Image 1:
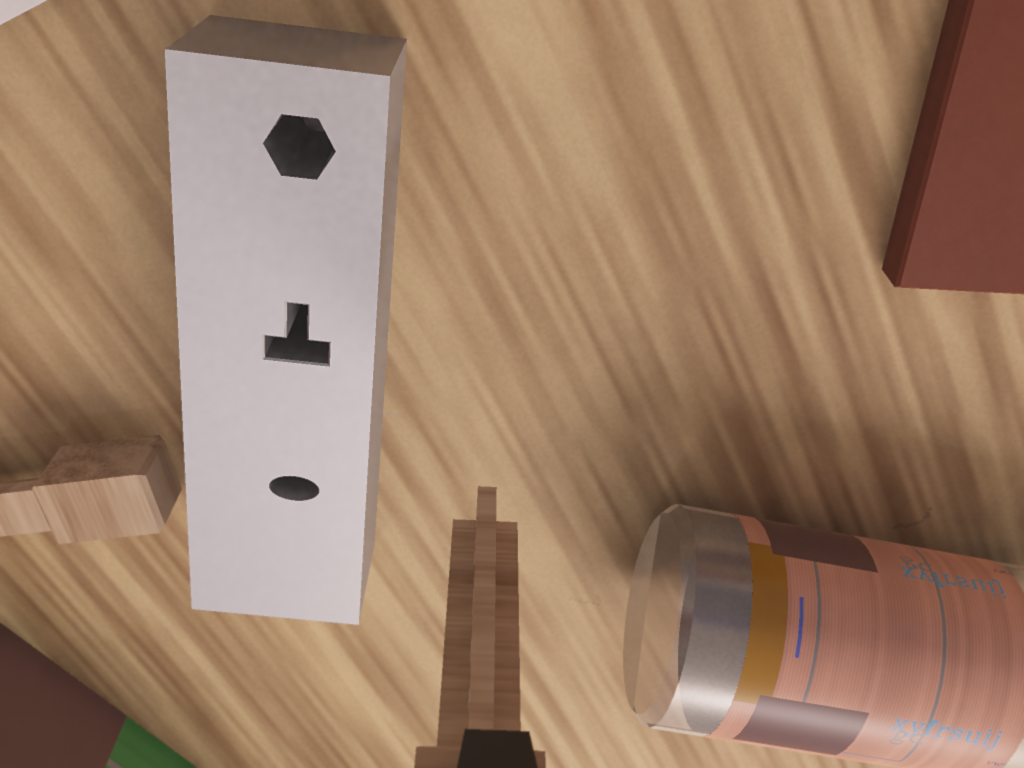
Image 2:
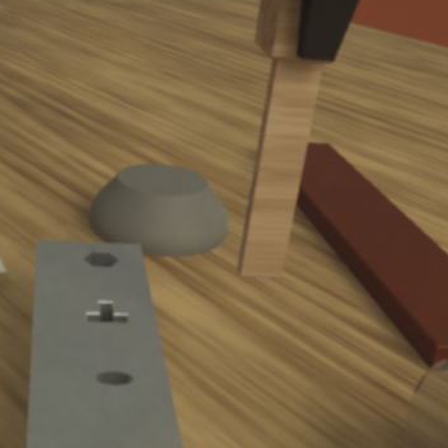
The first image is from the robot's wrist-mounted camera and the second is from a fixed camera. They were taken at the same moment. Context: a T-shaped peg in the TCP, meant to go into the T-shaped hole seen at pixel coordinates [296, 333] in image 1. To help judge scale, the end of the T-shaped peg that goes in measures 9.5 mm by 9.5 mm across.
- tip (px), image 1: (485, 511)
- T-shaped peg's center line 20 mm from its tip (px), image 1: (483, 604)
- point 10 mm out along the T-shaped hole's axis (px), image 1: (283, 364)
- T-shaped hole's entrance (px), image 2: (106, 311)
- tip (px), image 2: (255, 268)
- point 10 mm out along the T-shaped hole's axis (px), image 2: (109, 275)
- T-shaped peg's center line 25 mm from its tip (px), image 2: (273, 164)
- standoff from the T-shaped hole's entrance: 21 mm
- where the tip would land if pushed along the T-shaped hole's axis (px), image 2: (242, 346)
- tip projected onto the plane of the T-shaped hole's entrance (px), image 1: (490, 434)

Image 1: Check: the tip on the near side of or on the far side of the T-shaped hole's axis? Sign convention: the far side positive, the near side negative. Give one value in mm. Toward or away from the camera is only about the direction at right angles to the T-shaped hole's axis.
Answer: 11

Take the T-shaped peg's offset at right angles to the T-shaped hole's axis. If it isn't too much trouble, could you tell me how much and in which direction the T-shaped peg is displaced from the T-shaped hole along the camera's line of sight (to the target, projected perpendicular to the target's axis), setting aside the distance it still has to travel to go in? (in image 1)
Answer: 11 mm away from the camera

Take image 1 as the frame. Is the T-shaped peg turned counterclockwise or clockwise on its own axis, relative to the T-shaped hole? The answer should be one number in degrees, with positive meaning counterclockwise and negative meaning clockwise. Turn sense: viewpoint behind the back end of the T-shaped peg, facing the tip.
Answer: 3.2

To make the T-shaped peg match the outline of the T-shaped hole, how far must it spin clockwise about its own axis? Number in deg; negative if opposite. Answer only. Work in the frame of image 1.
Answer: 3.2

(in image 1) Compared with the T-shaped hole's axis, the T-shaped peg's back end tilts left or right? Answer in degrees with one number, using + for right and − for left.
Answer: 0.9

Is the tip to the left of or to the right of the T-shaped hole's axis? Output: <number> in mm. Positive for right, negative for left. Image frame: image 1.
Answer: 33

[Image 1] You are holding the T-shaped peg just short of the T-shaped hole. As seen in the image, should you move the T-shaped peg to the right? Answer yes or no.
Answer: No

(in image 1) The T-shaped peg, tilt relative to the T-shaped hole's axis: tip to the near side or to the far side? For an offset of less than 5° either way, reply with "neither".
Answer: neither

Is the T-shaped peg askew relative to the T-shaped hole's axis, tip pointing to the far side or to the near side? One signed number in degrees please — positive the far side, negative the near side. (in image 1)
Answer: 0.4
